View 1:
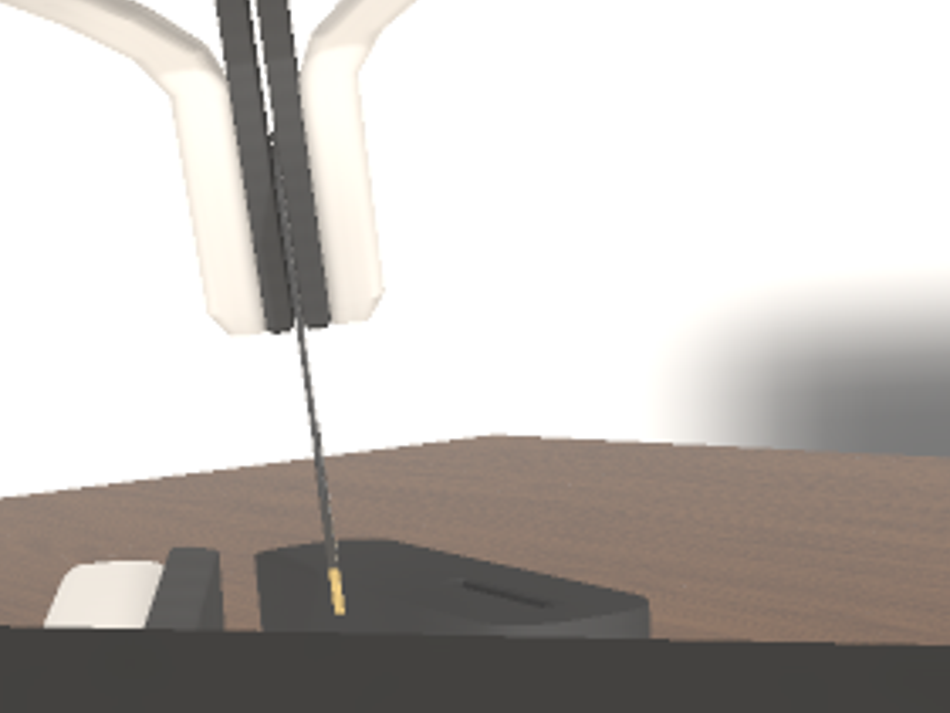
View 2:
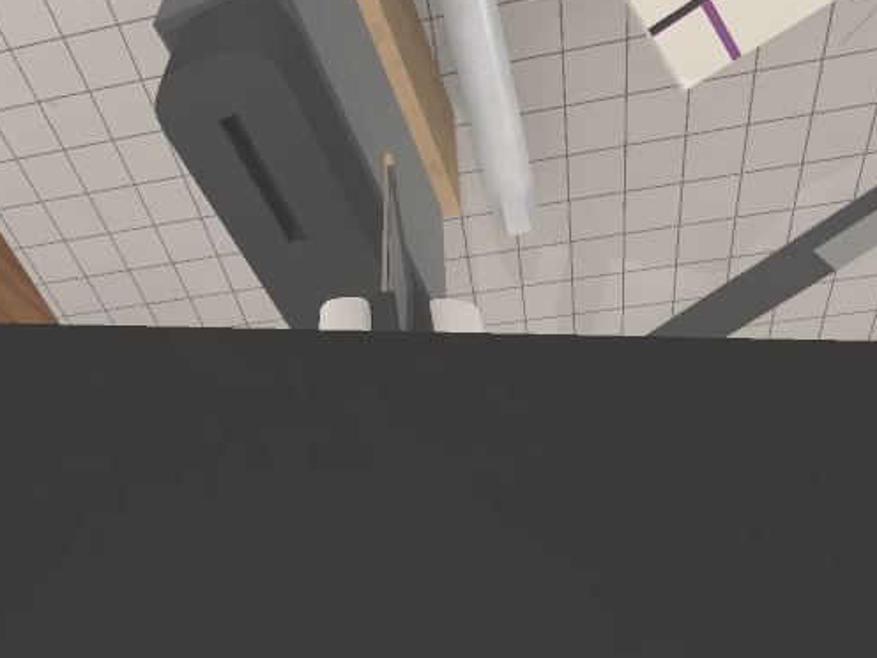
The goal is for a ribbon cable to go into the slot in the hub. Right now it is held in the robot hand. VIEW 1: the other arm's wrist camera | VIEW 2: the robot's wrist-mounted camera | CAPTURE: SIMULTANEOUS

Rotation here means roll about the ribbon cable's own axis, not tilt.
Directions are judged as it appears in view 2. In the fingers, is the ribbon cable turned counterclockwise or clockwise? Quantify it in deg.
Counterclockwise, 2 degrees

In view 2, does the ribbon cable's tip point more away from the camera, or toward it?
Away

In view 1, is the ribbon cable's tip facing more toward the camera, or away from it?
Away

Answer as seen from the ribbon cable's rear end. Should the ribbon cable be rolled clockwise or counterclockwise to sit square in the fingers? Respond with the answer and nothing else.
Clockwise

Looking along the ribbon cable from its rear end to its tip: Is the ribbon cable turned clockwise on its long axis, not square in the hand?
No

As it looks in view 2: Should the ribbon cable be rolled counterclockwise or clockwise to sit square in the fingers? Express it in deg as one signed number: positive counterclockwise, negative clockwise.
-2
